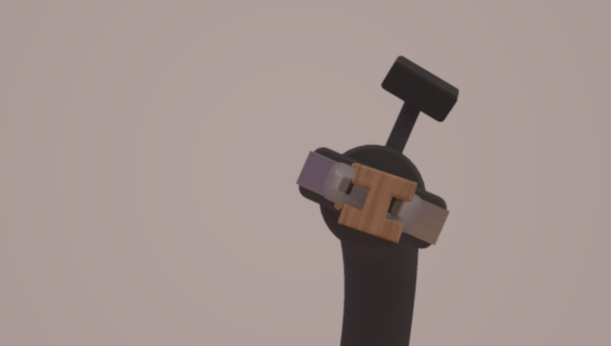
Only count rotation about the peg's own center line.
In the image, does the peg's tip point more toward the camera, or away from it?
toward
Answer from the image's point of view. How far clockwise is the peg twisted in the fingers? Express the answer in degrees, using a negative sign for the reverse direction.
-5
